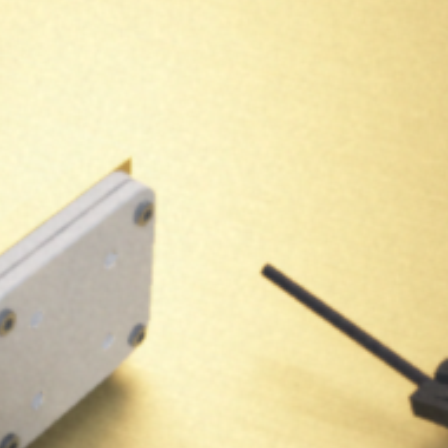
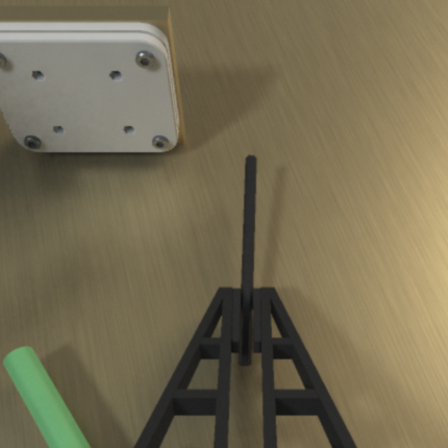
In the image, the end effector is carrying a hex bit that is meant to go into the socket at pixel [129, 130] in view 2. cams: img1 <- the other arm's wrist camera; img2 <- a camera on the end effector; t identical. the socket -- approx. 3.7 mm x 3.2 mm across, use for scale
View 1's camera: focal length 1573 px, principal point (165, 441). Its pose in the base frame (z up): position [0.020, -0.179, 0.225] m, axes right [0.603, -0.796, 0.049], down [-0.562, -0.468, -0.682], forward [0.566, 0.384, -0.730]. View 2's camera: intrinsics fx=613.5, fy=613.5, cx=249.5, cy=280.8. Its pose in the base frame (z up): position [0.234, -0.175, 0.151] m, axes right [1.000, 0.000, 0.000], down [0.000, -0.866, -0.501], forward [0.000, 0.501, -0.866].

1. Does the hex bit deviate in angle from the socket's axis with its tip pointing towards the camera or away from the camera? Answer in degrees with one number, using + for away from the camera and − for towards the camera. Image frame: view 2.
-9
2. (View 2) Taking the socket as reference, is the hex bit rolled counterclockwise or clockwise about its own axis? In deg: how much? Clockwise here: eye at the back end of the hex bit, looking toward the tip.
Unclear from this view: probably between 21° clockwise and 10° counterclockwise. I'd look again from closer, or from another side.
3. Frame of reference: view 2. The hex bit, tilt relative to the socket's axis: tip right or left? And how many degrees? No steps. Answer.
0°
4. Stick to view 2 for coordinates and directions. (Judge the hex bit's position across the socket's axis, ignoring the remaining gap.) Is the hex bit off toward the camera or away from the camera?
toward the camera
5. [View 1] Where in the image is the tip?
(263, 268)
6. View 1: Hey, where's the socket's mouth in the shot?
(108, 341)
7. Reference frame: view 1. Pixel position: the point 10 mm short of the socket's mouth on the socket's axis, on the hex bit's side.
(148, 363)
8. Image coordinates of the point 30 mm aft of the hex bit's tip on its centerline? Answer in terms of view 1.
(380, 351)
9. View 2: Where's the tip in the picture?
(251, 157)
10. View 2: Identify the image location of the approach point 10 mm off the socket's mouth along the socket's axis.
(125, 155)
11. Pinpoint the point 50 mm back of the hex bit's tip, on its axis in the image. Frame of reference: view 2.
(246, 322)
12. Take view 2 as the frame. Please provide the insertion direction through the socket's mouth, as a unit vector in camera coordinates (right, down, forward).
[0.00, -0.87, 0.50]
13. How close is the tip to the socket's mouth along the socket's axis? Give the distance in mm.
11.5 mm
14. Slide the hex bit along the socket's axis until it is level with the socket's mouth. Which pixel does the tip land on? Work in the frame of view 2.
(251, 127)
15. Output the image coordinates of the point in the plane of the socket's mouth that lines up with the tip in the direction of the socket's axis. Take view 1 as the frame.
(218, 244)
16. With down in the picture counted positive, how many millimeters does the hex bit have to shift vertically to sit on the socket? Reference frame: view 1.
27.6 mm
